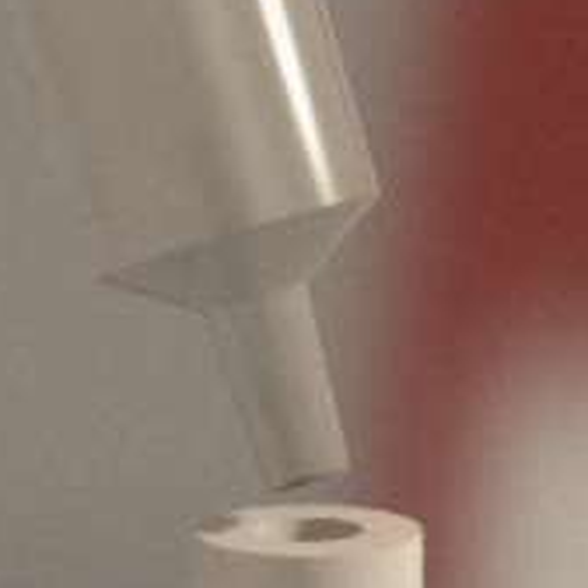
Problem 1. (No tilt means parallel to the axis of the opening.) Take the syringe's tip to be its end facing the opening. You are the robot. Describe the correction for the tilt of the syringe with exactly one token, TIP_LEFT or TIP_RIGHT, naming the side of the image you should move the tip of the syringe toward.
TIP_LEFT
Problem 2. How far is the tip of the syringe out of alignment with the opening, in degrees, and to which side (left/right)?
17 degrees, right
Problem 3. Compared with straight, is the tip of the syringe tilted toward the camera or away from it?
The tip is tilted 6° toward the camera.
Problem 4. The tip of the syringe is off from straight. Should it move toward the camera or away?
away
